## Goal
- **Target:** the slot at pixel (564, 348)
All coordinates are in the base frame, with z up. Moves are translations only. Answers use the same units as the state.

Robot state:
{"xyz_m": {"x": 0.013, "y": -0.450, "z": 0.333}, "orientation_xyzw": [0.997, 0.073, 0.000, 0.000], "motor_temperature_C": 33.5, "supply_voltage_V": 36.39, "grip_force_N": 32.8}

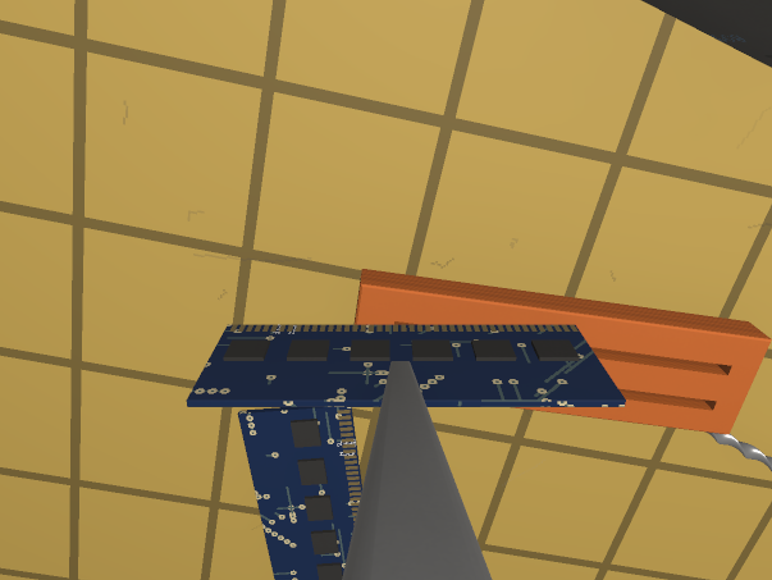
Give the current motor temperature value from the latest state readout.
33.5 C
